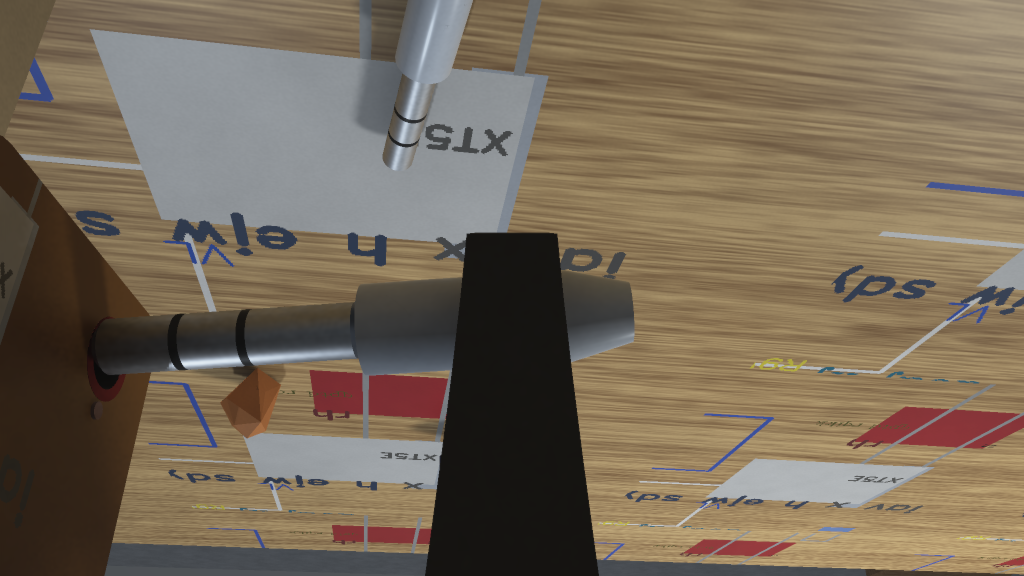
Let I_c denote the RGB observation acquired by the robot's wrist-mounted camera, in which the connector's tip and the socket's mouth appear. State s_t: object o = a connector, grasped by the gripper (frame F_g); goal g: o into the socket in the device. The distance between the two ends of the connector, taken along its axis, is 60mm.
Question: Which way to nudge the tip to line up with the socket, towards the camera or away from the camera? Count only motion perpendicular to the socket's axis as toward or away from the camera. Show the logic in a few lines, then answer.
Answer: Tip at (101, 347), socket at (108, 359)
Gap along the axis ≈ 0.3 mm
Pushed straight in, it lands at (98, 347)
Its miss has a component of 9.7 px towards the camera
Scale that way ≈ 4.22 px/mm
Offset = 9.7 / 4.22 = 2.3 mm
Answer: away
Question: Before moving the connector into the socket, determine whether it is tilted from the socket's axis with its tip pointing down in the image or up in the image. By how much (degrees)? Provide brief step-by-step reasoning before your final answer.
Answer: Tip at (101, 347)
50 mm back along its center line: (543, 317)
If it were straight, that would be at (544, 348)
The difference has a component of 30.3 px up in the image
At about 8.95 px/mm, that's 30.3 / 8.95 = 3.4 mm
Its back end leans asin(3.4 / 50) = 4° that way, so its tip points down in the image
Answer: 4° down
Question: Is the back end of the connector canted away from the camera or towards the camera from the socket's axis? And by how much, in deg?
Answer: 2° towards
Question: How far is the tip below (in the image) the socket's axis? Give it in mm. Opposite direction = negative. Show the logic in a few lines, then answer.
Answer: Tip at (101, 347), socket at (108, 359)
Gap along the axis ≈ 0.3 mm
Pushed straight in, it lands at (98, 347)
Its miss has a component of 11.6 px up in the image
Scale that way ≈ 8.79 px/mm
Offset = 11.6 / 8.79 = 1.3 mm
Answer: -1.3
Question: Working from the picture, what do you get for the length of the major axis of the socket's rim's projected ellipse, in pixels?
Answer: 61
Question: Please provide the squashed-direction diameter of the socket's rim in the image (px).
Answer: 29
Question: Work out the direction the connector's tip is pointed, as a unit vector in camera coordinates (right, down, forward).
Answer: [-1.00, 0.07, 0.04]
